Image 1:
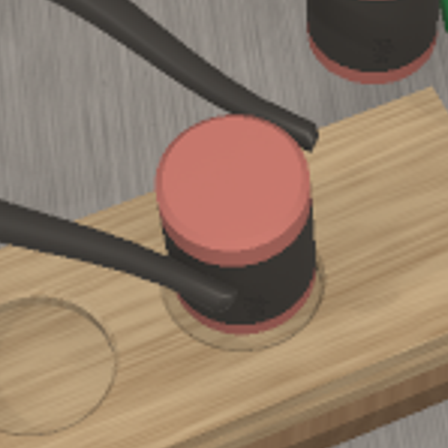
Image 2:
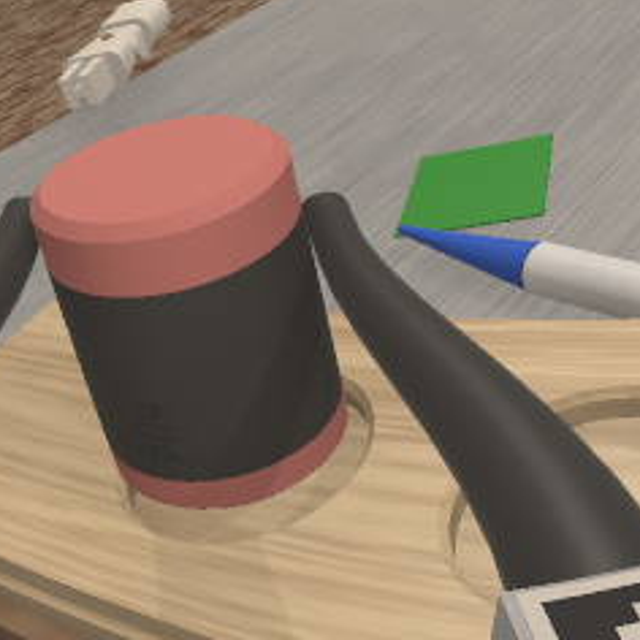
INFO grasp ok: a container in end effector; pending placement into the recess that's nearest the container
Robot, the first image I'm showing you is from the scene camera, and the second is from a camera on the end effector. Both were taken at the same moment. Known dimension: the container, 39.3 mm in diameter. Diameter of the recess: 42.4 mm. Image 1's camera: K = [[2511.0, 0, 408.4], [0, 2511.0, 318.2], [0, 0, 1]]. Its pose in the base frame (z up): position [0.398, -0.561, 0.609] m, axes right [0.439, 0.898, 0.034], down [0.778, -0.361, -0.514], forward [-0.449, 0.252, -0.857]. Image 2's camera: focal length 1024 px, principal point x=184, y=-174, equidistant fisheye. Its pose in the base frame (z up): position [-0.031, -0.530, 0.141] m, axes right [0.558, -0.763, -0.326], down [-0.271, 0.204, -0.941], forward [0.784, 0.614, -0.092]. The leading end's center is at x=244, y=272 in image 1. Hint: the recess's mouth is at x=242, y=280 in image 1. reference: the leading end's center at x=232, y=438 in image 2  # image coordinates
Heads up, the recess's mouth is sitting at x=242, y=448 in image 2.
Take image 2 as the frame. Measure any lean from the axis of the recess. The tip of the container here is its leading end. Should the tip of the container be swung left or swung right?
It should be swung right.

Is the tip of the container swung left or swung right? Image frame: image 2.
It's swung left.

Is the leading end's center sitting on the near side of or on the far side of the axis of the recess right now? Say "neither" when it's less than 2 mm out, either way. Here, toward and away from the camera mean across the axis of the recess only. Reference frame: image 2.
neither
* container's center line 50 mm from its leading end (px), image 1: x=232, y=184
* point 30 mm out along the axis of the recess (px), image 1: x=240, y=219
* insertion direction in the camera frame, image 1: [-0.03, 0.51, 0.86]
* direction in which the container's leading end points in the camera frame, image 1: [0.00, 0.43, 0.90]
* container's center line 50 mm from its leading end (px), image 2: x=160, y=184
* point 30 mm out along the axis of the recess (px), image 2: x=183, y=313
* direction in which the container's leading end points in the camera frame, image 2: [0.23, 0.97, 0.08]
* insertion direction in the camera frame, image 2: [0.33, 0.94, 0.09]
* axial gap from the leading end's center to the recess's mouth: 2.7 mm
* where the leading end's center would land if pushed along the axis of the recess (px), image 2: x=237, y=449
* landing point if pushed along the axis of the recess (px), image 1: x=244, y=277

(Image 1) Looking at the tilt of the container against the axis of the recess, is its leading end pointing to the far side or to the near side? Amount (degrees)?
far side, 5°

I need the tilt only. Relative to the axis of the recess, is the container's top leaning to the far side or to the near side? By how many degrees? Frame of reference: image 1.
near side, 5°
